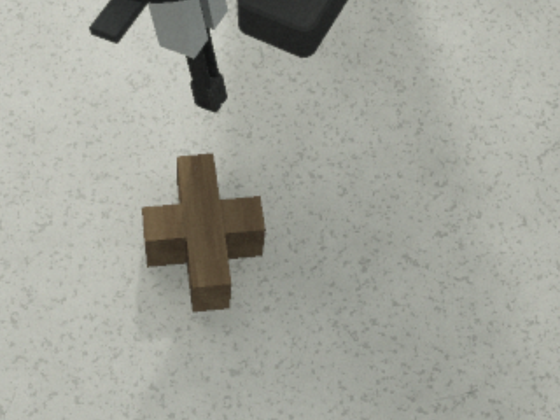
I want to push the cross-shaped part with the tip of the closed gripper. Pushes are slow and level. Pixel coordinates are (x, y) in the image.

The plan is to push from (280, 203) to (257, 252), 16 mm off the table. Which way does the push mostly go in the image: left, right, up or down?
down

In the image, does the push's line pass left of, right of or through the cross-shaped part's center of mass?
Right of it

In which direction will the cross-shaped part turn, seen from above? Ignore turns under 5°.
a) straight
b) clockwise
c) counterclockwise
b
